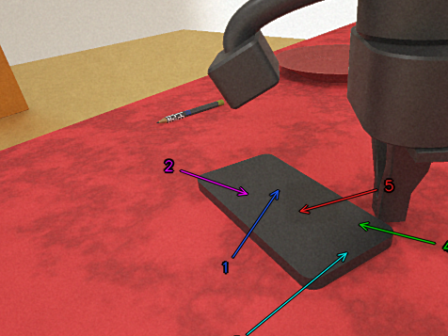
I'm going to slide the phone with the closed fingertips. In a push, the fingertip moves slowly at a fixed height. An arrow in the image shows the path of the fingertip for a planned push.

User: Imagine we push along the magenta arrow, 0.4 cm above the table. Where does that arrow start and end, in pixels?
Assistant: From (180, 170) to (246, 193)

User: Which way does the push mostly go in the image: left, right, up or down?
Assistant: right

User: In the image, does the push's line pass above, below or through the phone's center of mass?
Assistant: Through it

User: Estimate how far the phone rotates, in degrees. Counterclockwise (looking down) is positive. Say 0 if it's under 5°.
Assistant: 0
